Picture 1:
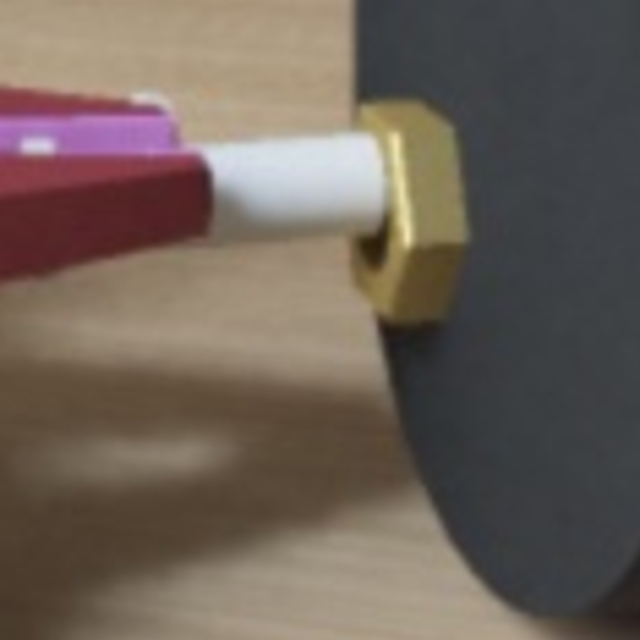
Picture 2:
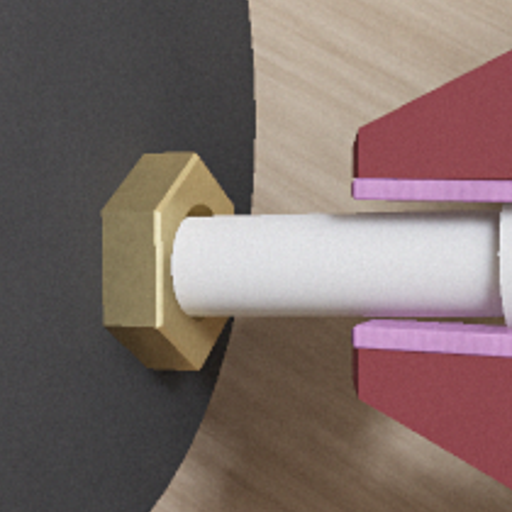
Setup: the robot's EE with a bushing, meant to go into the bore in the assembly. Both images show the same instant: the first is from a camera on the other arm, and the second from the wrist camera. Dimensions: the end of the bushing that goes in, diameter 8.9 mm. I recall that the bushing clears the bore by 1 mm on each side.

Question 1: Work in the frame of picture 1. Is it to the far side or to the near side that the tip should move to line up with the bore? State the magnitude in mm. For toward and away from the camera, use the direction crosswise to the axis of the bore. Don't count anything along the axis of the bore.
0.6 mm to the far side
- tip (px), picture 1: (369, 183)
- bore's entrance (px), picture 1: (371, 212)
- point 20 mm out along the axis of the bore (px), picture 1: (153, 225)
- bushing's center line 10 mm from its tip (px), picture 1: (261, 192)
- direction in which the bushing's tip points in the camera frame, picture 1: [0.98, -0.05, 0.18]
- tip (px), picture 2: (191, 266)
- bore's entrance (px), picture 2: (200, 261)
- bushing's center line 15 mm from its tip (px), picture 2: (351, 264)
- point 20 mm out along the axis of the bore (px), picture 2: (411, 265)
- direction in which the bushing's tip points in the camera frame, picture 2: [-0.92, 0.04, 0.38]
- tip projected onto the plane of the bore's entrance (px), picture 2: (188, 266)
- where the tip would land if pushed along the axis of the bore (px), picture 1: (372, 183)
